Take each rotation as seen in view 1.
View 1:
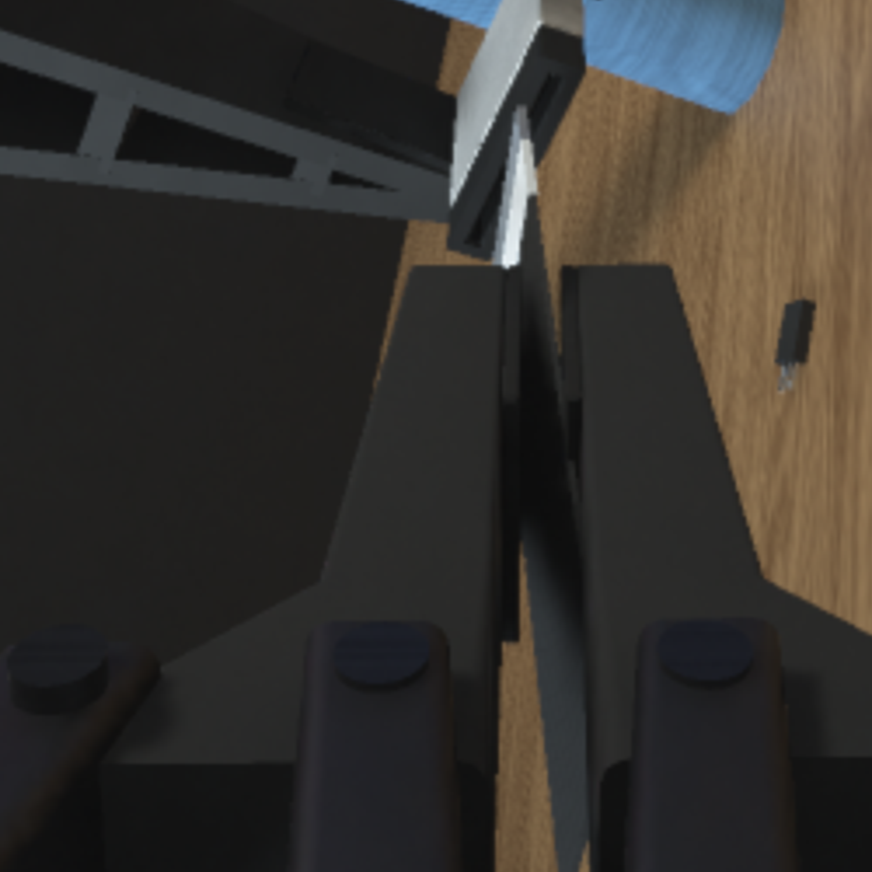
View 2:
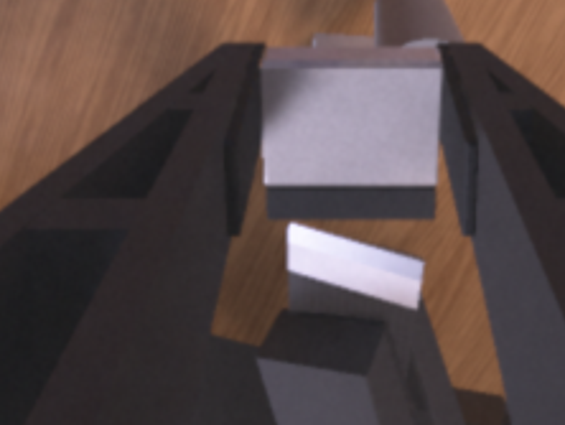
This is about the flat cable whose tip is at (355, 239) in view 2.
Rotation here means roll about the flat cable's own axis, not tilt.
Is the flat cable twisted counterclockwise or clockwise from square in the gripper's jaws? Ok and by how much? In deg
clockwise, 7 degrees
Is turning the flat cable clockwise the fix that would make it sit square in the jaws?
no
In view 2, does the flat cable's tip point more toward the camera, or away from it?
toward
